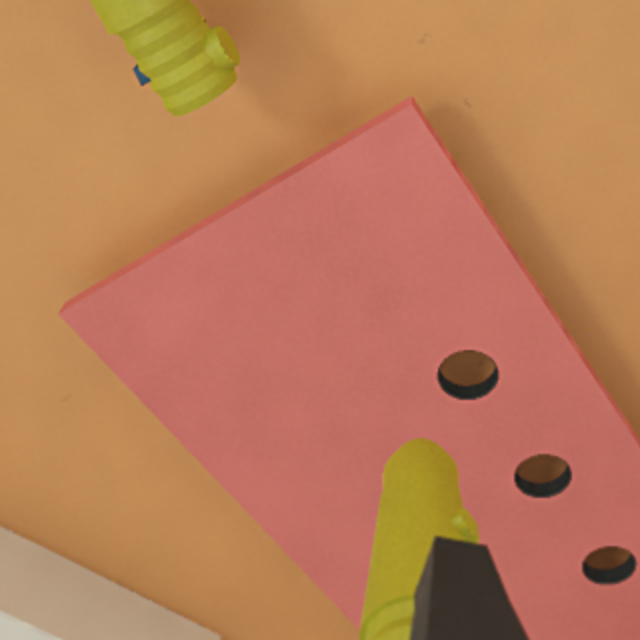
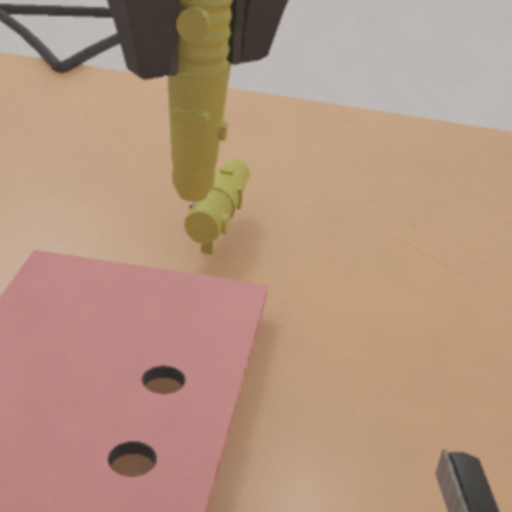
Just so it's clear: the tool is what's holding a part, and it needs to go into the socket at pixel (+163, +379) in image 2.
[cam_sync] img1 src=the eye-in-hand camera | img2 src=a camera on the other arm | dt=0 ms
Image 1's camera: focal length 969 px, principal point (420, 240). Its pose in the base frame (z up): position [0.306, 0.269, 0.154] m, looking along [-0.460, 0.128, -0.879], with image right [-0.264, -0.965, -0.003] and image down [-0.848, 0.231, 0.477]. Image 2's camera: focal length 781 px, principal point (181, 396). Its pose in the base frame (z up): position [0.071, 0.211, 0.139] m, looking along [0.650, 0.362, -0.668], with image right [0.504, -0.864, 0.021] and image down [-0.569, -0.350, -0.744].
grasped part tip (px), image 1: (421, 457)
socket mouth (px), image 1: (468, 375)
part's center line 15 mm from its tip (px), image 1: (421, 537)
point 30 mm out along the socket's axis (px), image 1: (475, 490)
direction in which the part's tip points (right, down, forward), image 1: [0.00, -0.46, 0.89]
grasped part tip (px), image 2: (192, 195)
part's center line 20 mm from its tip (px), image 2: (196, 112)
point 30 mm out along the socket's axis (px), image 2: (164, 280)
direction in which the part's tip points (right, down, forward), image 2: [-0.03, 0.75, 0.66]
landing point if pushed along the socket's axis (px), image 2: (188, 336)
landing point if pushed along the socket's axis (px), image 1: (421, 295)
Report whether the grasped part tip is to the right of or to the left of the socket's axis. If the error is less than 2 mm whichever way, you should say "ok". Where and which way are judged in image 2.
right
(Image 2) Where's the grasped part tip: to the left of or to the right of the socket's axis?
right
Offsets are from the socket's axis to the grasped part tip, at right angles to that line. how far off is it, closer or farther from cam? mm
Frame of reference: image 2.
farther, 18 mm
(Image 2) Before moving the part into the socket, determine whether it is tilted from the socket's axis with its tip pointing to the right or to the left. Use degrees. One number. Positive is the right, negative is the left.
-1
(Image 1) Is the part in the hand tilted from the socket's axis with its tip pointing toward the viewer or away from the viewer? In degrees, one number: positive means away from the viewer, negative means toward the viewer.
1
